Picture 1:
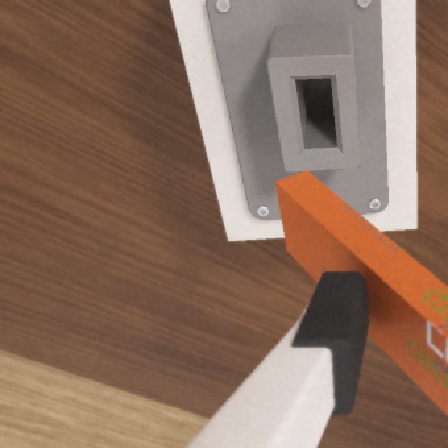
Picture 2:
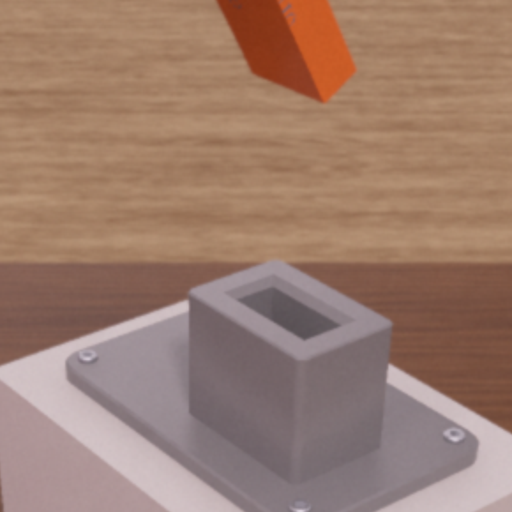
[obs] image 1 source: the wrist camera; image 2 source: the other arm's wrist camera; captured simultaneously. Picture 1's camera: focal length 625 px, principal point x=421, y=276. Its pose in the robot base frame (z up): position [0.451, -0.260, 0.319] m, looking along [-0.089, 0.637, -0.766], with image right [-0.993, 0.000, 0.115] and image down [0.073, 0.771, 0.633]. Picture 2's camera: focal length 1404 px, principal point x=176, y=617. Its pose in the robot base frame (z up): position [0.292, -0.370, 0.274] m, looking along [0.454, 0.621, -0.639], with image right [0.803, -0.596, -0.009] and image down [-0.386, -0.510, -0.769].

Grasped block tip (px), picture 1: x=296, y=211
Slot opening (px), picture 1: x=317, y=117
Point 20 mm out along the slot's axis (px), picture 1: x=316, y=149
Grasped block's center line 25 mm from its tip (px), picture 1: x=349, y=261
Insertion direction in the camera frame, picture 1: [-0.11, -0.63, 0.77]
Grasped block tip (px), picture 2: x=303, y=73
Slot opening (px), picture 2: x=288, y=306
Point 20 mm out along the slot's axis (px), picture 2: x=293, y=210
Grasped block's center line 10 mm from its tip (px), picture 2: x=284, y=30
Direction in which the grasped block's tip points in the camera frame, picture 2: [0.42, 0.47, 0.78]
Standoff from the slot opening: 43.7 mm
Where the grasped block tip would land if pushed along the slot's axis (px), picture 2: x=293, y=290
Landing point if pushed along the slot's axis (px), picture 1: x=301, y=131
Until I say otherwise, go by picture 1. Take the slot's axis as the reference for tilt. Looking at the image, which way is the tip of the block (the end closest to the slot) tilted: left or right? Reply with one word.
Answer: left
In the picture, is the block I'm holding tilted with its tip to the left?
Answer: Yes
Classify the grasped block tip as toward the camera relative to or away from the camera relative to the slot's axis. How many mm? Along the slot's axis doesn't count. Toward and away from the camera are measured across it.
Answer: Away, 5.2 mm
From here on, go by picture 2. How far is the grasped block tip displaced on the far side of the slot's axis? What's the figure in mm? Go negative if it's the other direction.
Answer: 6.7
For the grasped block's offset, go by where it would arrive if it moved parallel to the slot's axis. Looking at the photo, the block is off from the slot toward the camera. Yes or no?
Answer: No
